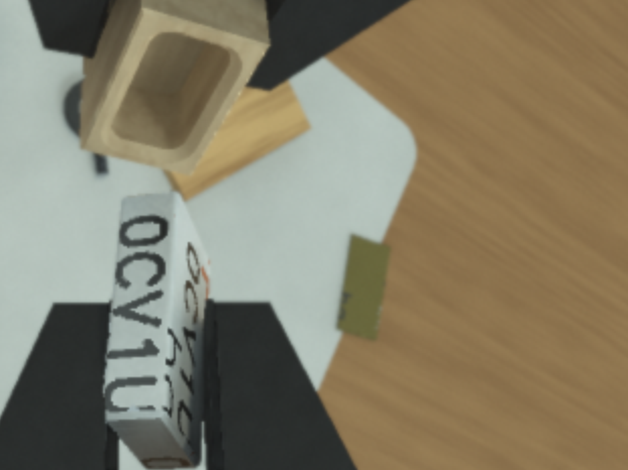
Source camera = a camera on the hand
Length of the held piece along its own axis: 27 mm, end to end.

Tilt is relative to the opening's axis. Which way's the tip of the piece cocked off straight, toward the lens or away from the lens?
Toward

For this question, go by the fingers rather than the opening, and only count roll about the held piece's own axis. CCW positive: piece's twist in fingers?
+17°

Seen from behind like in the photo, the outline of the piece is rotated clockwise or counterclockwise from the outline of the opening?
counterclockwise

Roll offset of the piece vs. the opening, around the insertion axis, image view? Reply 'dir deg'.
ccw 36

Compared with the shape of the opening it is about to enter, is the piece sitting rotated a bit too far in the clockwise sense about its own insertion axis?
No

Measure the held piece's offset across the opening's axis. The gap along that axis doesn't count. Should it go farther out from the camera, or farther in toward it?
Farther in toward the camera, 1 mm.

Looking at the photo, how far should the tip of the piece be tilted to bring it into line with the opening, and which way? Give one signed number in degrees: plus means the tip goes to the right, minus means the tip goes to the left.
-4°
